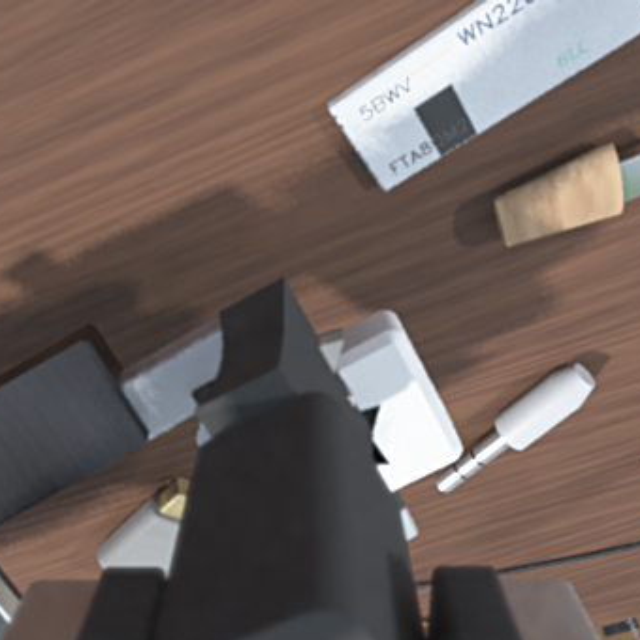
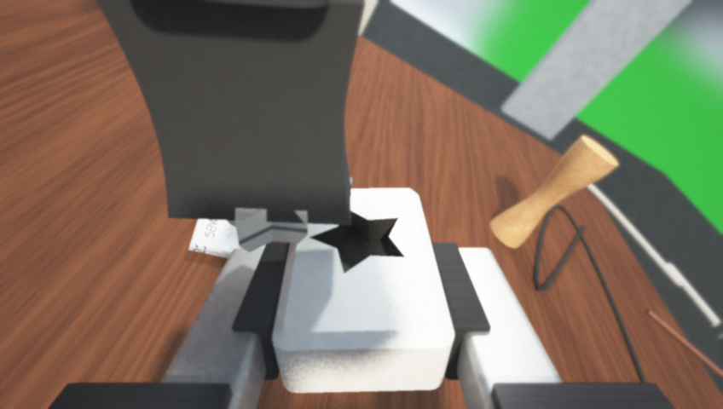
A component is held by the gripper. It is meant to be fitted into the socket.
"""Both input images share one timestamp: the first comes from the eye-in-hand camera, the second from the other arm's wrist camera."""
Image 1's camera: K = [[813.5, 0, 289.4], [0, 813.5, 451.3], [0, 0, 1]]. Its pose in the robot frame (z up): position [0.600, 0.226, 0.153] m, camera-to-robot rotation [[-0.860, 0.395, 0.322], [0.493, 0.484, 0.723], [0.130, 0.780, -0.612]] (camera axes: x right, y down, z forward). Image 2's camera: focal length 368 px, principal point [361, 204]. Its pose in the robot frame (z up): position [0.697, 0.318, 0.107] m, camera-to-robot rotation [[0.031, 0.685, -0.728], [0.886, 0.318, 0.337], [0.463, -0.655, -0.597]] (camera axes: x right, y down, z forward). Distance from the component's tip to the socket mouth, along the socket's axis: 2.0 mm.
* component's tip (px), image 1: [299, 360]
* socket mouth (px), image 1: [341, 443]
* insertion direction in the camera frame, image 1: [0.01, -0.42, 0.91]
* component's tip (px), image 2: [269, 226]
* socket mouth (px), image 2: [360, 236]
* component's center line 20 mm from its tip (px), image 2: [260, 145]
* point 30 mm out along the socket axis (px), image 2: [361, 104]
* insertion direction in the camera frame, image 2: [0.00, 0.80, 0.59]
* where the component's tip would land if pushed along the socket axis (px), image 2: [271, 233]
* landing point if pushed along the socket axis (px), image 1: [299, 356]
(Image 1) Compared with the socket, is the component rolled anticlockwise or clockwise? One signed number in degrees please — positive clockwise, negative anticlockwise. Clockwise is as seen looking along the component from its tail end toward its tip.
0.5
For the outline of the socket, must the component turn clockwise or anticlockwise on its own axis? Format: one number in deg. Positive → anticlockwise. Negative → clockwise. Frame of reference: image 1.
0.5
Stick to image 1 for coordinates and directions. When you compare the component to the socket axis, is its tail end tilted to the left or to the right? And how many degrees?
0.6 deg left
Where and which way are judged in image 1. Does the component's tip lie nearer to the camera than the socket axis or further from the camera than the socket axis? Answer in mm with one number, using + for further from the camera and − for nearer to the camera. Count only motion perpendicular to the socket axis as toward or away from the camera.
-18.6
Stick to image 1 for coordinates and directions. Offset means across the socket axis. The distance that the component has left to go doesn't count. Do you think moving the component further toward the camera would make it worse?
Yes
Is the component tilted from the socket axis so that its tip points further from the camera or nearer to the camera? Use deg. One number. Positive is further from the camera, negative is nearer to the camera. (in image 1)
-4.2
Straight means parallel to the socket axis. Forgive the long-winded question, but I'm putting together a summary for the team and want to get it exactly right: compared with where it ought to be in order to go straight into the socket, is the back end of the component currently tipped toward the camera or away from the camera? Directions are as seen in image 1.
Away
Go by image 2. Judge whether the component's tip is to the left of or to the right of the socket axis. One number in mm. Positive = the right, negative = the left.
-19.3
